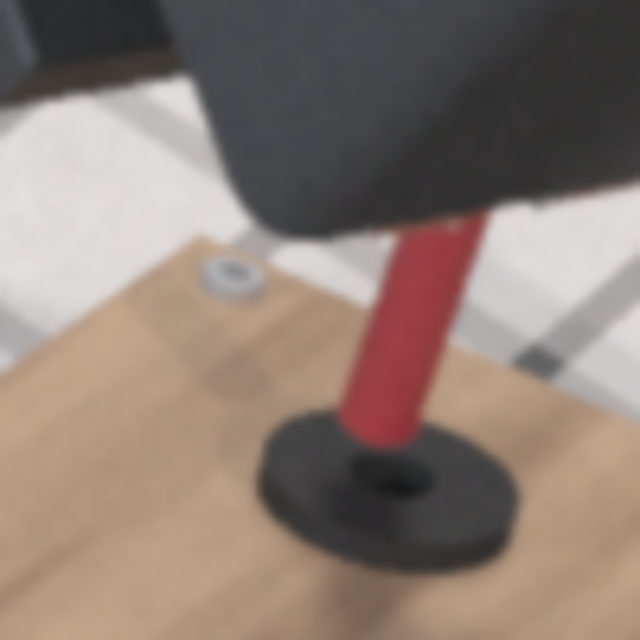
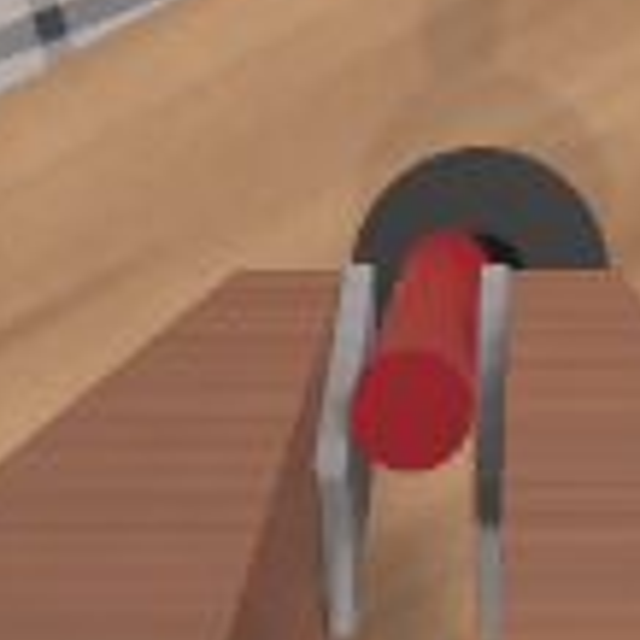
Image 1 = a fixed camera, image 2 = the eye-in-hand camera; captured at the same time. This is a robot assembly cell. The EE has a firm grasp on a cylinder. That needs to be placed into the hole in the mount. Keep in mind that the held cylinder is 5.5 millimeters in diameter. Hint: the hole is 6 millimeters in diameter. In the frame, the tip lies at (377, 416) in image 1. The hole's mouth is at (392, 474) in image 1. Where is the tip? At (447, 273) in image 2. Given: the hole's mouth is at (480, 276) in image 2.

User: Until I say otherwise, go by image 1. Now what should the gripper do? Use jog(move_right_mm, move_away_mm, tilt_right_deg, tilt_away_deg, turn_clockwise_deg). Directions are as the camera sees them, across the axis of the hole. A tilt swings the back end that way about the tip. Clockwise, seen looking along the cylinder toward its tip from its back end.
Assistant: jog(1.8, 1.6, -4, 12, 0)
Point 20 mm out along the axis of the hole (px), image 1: (457, 208)
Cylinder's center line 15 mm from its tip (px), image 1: (436, 246)
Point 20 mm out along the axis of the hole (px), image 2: (500, 257)
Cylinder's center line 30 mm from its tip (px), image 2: (421, 369)
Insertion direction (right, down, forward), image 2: [-0.08, 0.19, 0.98]
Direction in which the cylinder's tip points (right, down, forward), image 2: [0.00, -0.01, 1.00]
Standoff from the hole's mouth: 4.8 mm
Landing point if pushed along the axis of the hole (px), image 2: (445, 277)
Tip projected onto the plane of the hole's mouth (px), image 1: (362, 479)
